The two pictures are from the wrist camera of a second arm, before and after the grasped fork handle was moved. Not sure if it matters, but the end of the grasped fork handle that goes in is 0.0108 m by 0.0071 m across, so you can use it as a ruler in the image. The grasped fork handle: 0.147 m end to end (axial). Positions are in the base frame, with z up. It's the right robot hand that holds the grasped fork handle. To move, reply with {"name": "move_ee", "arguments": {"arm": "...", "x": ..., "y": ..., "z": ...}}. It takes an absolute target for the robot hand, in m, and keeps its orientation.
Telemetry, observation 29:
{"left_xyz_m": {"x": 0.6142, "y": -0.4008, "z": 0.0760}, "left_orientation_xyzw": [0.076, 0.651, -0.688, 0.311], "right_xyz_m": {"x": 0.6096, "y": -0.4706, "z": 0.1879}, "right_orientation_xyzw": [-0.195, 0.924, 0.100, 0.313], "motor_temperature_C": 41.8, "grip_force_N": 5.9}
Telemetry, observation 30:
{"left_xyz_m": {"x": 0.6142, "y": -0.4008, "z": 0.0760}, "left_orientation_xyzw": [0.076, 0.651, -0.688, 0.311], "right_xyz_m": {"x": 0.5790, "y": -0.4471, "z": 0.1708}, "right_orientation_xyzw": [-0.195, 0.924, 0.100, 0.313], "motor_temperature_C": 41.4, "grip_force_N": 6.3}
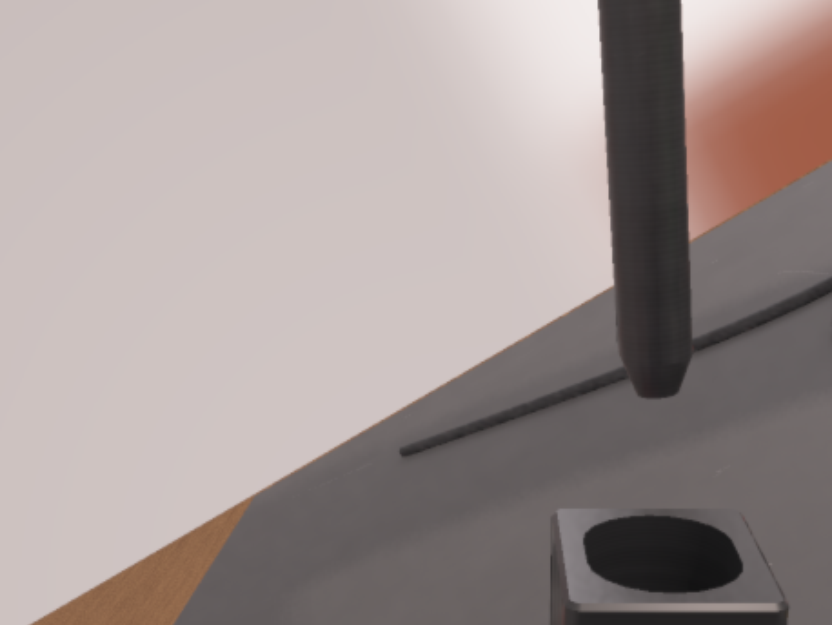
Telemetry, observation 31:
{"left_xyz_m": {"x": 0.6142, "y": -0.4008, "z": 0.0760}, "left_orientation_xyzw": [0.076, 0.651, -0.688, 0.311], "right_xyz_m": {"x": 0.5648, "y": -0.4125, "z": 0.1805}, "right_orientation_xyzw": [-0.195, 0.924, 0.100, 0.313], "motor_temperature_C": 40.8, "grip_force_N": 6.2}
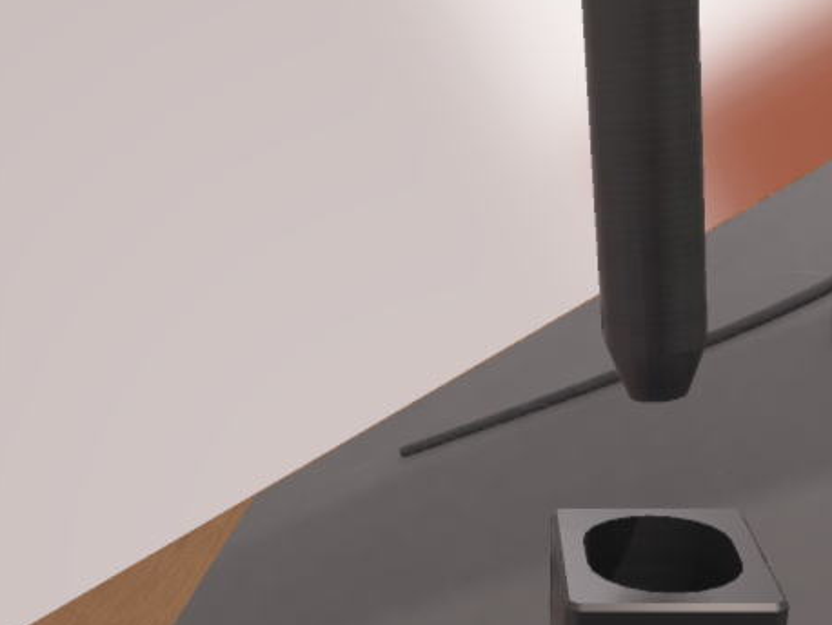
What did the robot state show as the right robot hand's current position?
{"x": 0.5648, "y": -0.4125, "z": 0.1805}
